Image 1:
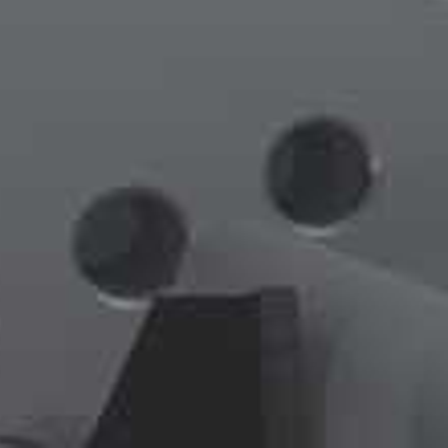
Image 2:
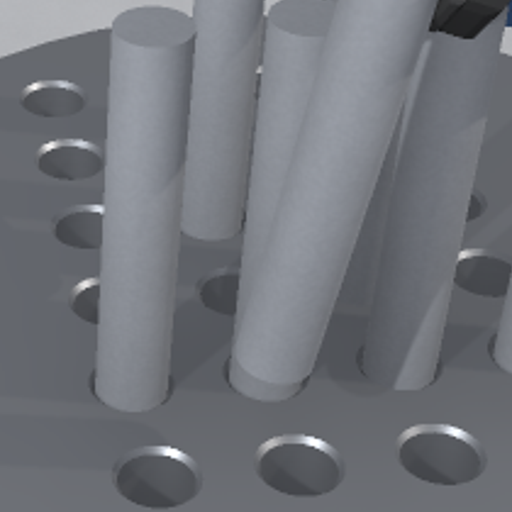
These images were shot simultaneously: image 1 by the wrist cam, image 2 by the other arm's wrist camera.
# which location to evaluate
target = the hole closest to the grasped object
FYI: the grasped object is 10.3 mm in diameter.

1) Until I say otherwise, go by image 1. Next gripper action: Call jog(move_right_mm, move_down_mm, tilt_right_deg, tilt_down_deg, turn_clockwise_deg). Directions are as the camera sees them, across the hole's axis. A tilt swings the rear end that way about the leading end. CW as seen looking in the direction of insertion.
jog(-5.2, -0.7, 8, 2, 0)
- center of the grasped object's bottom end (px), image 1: (239, 277)
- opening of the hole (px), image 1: (135, 248)
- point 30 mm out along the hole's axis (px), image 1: (215, 295)
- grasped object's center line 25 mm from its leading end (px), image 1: (290, 315)
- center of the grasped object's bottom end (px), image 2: (274, 356)
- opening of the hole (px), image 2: (299, 465)
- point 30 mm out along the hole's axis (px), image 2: (325, 288)
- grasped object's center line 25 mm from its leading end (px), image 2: (321, 206)
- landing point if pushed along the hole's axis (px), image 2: (261, 456)
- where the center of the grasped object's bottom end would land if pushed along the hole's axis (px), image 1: (189, 253)
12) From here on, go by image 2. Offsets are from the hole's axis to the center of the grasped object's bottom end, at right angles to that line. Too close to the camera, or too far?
Too far.
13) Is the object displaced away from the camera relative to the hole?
Yes
